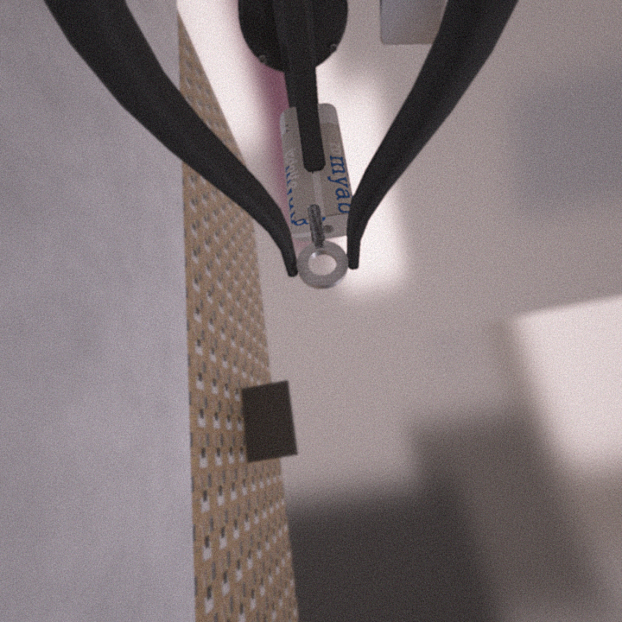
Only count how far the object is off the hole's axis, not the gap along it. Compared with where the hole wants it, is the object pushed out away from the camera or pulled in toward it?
Pulled in

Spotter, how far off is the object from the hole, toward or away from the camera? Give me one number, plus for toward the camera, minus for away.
+15.9 mm

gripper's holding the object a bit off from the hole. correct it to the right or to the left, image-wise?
to the right

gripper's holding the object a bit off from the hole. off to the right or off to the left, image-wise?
to the left
